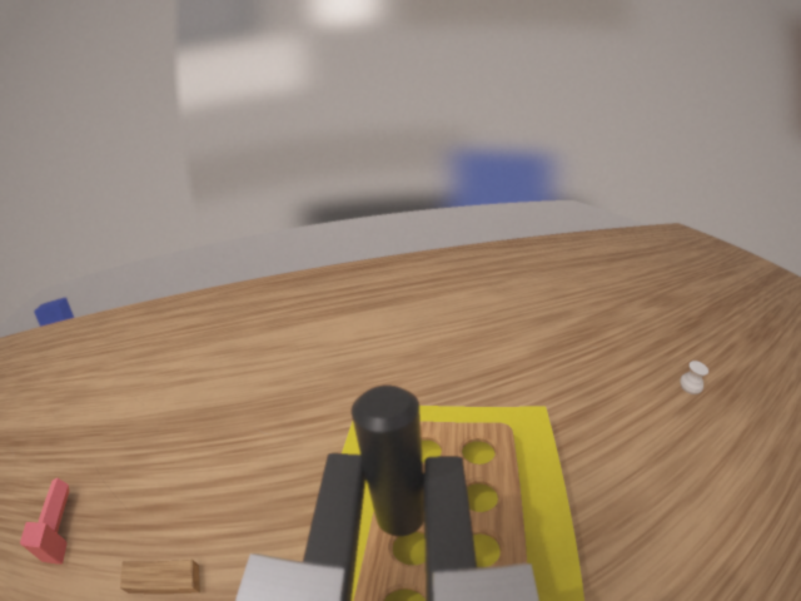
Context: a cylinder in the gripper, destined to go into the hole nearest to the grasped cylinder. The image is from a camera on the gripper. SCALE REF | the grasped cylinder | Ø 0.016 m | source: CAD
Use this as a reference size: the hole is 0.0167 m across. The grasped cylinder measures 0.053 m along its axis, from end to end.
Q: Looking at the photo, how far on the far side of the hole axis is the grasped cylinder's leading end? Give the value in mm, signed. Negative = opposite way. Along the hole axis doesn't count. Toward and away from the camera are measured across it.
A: -1.4

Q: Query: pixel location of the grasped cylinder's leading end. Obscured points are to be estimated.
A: [401, 518]

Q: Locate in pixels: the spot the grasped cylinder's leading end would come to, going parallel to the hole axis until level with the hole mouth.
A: [405, 549]

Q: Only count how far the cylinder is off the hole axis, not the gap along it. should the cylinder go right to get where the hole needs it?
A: yes

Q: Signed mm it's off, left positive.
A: 3.2 mm

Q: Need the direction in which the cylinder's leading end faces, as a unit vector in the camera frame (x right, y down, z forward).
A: [0.07, 0.91, 0.40]

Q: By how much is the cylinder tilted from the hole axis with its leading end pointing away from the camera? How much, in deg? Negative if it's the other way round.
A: -3

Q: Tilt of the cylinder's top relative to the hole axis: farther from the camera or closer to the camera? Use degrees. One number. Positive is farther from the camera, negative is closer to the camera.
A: 3

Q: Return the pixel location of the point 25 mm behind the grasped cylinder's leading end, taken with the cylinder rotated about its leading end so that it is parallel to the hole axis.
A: [396, 478]

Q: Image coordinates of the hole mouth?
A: [412, 545]
